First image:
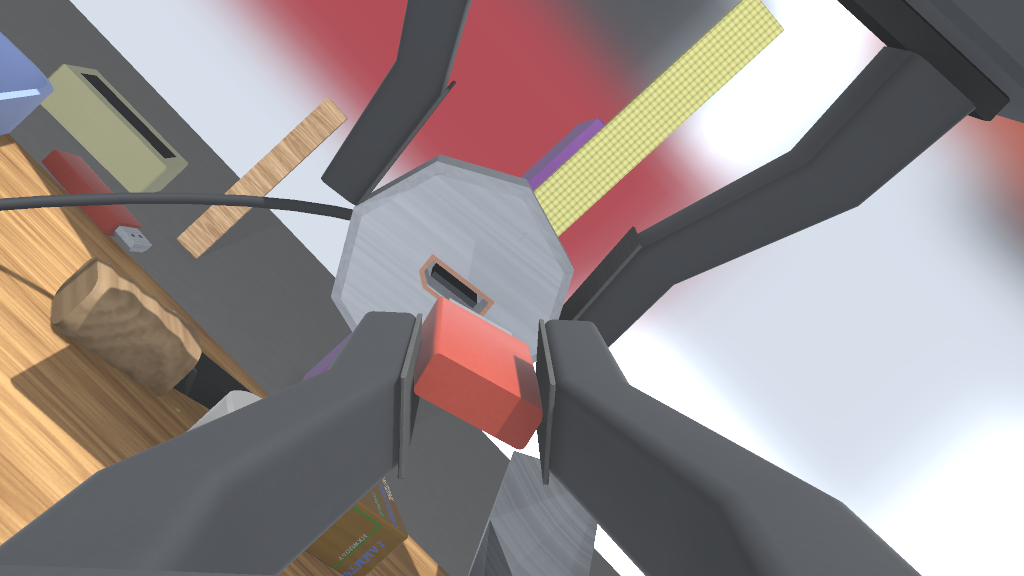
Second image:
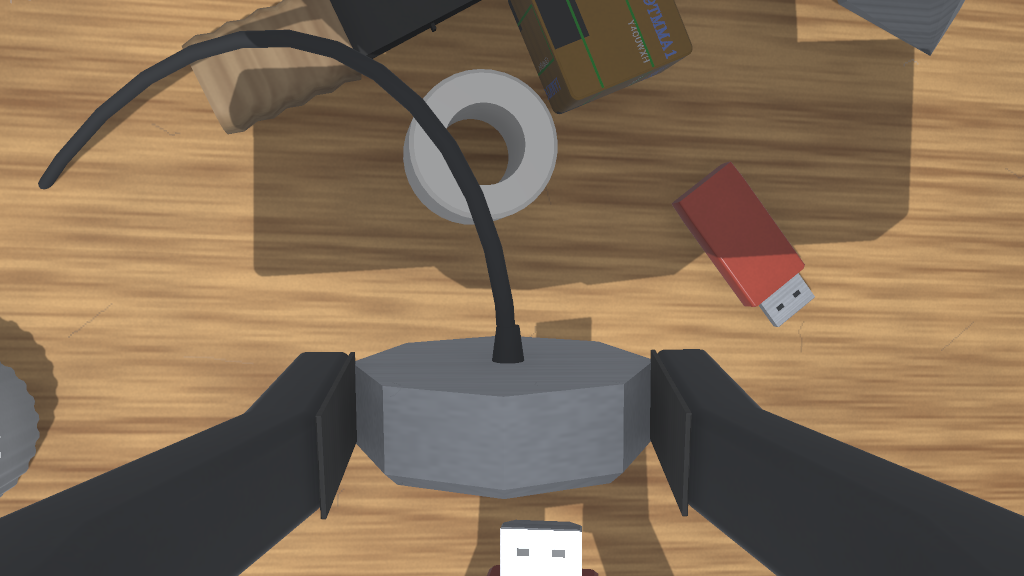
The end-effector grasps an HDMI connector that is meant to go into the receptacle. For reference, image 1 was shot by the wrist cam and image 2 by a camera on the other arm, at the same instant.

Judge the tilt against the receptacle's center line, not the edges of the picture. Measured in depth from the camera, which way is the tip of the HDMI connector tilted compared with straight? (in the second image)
Away from the camera

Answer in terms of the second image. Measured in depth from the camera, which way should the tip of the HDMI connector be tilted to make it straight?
Toward the camera

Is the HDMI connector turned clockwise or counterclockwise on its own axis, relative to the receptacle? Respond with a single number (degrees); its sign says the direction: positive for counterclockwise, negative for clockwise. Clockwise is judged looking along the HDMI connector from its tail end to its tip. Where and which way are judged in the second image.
8
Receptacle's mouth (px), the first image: (453, 290)
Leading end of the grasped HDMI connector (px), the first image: (474, 324)
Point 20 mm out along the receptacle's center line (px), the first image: (450, 316)
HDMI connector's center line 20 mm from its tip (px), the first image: (476, 353)
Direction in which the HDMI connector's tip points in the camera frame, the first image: [-0.05, -0.22, 0.97]
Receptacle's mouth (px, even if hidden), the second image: (508, 451)
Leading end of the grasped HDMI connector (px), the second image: (541, 524)
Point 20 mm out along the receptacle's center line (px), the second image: (509, 562)
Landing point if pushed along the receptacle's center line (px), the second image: (541, 451)
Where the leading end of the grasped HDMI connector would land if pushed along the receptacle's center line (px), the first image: (475, 307)

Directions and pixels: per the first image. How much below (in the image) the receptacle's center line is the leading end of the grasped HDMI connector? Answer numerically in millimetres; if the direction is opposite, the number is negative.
3.5

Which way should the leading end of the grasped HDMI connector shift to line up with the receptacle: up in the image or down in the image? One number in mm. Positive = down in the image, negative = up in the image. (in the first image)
-3.5
